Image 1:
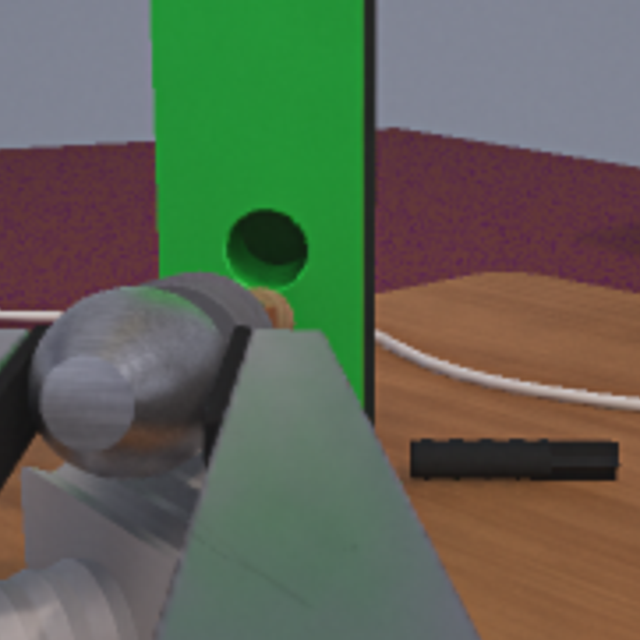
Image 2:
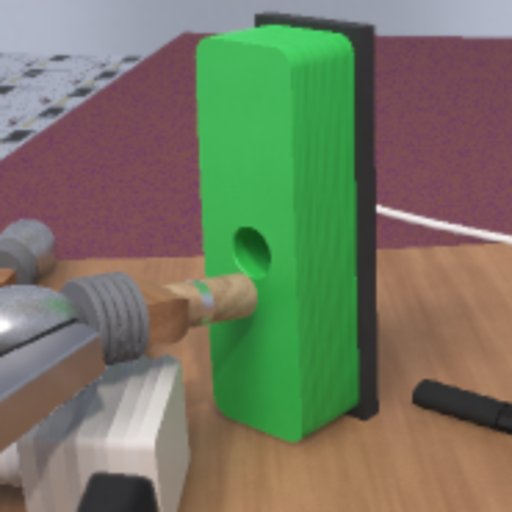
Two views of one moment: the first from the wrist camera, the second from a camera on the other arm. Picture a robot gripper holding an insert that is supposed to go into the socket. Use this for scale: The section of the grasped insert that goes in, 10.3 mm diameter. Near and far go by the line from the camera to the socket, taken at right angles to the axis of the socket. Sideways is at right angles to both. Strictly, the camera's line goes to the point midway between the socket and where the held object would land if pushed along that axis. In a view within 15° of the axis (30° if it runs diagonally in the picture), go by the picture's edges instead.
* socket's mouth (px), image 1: (266, 251)
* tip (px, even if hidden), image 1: (260, 322)
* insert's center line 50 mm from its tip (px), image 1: (159, 369)
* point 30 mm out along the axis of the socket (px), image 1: (245, 296)
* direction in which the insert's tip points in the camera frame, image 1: [0.11, -0.11, 0.99]
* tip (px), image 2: (243, 294)
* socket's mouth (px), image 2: (250, 252)
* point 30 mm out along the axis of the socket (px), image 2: (155, 290)
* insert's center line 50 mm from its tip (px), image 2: (58, 327)
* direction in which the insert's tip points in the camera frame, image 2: [0.63, -0.01, 0.78]
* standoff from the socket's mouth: 0.21 cm
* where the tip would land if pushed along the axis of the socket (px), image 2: (249, 291)
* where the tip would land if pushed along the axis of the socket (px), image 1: (261, 319)
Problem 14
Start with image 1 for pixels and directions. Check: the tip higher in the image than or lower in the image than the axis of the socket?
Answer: lower
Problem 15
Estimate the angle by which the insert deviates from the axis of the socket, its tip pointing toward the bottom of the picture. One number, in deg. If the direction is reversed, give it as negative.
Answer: 7
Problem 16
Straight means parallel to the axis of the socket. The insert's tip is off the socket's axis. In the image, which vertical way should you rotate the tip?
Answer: Up
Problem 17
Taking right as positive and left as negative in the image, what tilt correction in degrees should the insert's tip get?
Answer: -7°
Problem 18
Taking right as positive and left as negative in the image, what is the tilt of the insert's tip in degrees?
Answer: 7°
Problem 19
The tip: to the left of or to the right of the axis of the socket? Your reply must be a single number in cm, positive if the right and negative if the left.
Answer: -0.10
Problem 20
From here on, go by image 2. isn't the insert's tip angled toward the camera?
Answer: yes
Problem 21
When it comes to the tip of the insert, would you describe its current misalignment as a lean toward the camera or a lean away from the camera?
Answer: Toward
